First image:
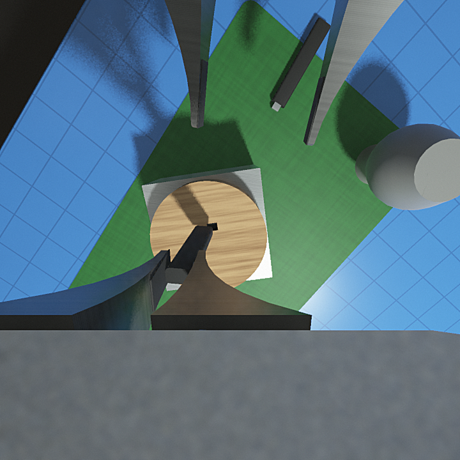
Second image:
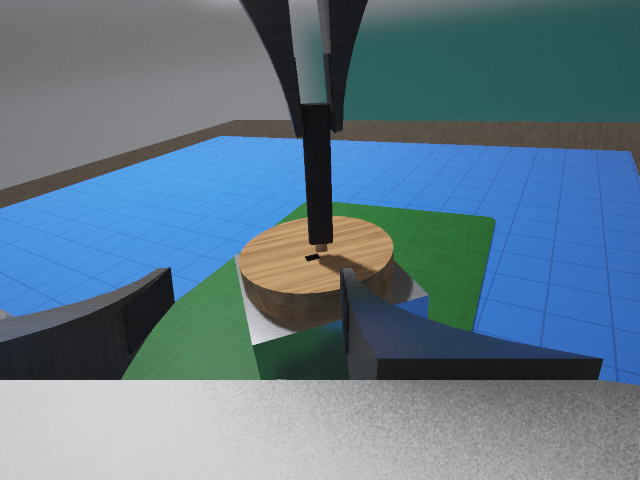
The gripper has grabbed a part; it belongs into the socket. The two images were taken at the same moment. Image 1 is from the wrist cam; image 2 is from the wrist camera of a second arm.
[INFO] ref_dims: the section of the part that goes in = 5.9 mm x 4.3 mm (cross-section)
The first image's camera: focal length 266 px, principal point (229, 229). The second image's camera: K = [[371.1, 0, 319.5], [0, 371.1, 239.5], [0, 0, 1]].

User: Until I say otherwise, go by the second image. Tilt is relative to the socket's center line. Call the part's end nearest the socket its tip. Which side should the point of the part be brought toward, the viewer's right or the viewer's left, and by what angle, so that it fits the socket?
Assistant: The viewer's right, 4°

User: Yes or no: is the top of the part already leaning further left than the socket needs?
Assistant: no

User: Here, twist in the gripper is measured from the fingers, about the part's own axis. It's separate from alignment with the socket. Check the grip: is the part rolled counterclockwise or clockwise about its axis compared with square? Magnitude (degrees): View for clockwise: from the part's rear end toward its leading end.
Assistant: Can't tell exactly from this view: somewhere between 19° clockwise and 10° counterclockwise. A closer look or another angle would help.

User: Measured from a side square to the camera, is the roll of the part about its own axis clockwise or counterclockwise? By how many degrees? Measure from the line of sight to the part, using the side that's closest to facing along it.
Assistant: Can't tell exactly from this view: probably between 4° clockwise and 37° counterclockwise. I'd look again from closer, or from another side.

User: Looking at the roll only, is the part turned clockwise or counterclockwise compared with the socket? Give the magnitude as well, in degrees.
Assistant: Hard to tell from this view: probably between 25° clockwise and 4° counterclockwise. I'd look again from closer, or from another side.

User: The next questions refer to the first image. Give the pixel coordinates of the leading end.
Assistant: (204, 229)

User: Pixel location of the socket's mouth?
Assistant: (212, 227)

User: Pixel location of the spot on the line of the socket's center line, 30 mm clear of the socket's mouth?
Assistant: (209, 240)

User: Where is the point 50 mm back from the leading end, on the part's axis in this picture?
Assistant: (189, 257)

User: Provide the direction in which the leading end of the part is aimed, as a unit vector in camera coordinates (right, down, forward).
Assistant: [0.06, -0.29, 0.96]

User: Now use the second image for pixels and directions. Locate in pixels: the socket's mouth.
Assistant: (312, 257)

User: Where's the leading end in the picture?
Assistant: (321, 250)

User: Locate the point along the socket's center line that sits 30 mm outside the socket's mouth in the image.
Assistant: (305, 203)

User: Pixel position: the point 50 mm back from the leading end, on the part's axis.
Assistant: (317, 153)

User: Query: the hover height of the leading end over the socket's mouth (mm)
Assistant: 3.1 mm

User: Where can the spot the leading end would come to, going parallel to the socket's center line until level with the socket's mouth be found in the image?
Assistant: (321, 255)

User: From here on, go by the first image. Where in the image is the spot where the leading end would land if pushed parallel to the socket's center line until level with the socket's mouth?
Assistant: (205, 227)
